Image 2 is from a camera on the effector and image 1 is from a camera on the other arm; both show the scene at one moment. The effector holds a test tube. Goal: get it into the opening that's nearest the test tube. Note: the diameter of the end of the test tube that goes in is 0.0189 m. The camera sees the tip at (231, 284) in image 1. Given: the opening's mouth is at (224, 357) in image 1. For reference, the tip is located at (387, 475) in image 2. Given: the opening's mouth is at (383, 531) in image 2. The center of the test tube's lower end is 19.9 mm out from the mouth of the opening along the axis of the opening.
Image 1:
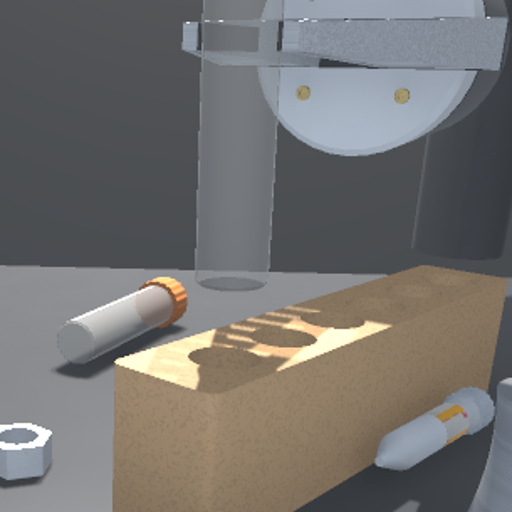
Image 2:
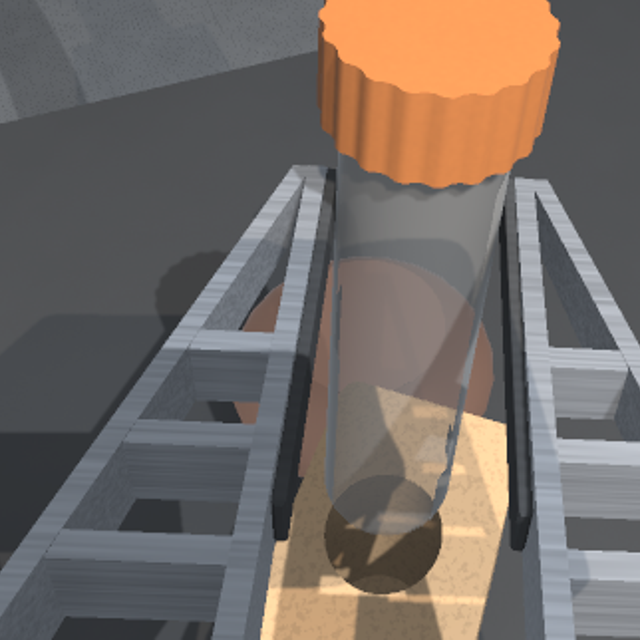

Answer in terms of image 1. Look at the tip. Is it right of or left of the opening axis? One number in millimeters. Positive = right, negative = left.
0.4
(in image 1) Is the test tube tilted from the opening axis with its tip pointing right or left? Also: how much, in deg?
1° right
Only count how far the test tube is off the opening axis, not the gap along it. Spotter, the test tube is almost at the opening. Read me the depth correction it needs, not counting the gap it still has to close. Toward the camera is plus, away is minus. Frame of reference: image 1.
+1.0 mm
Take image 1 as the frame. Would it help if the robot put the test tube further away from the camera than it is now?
No
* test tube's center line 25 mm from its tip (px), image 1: (235, 185)
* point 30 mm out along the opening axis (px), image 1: (232, 246)
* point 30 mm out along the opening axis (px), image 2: (390, 432)
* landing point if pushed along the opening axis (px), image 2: (383, 538)
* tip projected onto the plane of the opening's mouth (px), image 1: (226, 356)
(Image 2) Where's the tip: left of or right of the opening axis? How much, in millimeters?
0.0 mm
